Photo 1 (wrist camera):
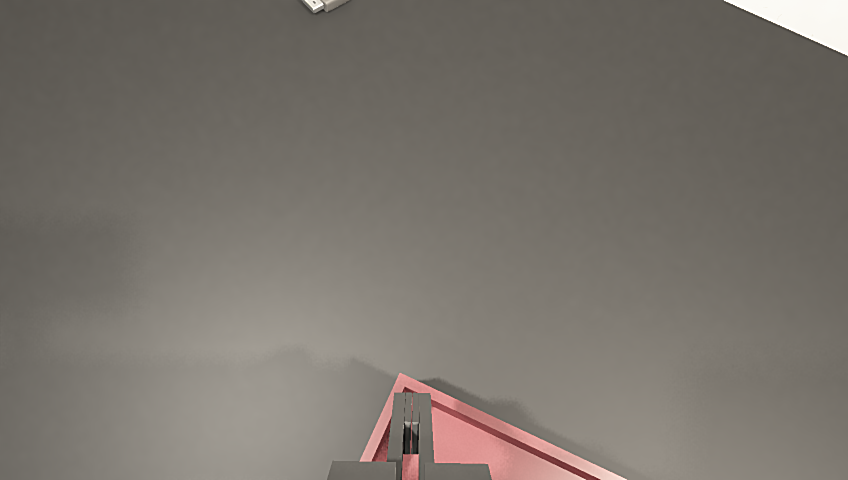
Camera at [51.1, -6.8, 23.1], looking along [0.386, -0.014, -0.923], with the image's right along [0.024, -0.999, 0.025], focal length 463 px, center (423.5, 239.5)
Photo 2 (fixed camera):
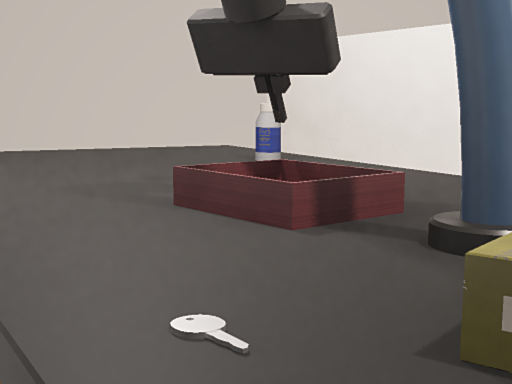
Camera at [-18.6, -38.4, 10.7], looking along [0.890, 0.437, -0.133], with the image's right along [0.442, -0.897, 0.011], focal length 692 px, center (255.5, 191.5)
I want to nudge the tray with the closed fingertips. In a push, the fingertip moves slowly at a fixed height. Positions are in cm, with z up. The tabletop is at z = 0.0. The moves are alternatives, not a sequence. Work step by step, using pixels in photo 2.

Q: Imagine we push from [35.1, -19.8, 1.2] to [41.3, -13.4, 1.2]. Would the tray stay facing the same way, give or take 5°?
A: Center of mass: [285, 196]
Path: [340, 215] to [298, 200]
Looking along the push, its line passes 0.1 cm right of the center of mass.
That leaves almost no lever to turn it.
Answer: Yes.

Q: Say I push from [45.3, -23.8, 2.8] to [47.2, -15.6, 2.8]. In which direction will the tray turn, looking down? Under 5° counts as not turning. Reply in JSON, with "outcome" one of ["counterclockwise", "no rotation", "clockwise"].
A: Center of mass: [285, 196]
Path: [419, 186] to [341, 179]
Looking along the push, its line passes 5.0 cm right of the center of mass.
Pushing on the right turns it counterclockwise.
Answer: {"outcome": "counterclockwise"}
